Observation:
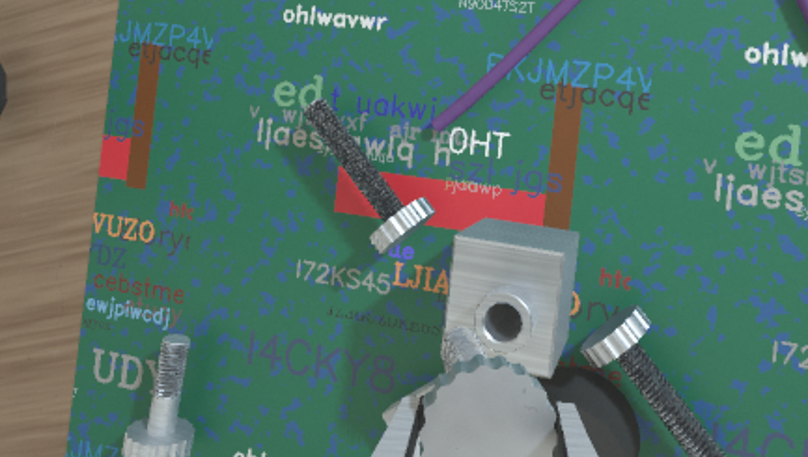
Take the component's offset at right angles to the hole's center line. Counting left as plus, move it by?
-5.7 mm
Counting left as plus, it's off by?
5.7 mm
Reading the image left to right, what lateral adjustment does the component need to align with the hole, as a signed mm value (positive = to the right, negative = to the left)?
+5.7 mm
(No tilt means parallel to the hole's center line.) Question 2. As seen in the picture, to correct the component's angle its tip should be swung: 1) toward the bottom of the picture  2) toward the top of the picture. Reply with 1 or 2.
2
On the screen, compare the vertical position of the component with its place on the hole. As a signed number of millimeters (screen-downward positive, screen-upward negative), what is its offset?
-1.6 mm
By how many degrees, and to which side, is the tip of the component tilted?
20° to the left
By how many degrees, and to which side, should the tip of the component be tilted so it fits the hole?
20° to the right
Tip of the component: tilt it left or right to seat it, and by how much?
Right by 20°
